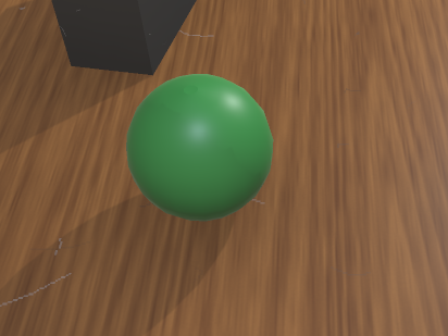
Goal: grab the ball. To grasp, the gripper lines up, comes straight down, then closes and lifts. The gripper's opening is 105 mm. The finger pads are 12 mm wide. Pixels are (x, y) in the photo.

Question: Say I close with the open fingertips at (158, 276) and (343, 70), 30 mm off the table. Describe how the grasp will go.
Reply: It slips out as the fingers close.
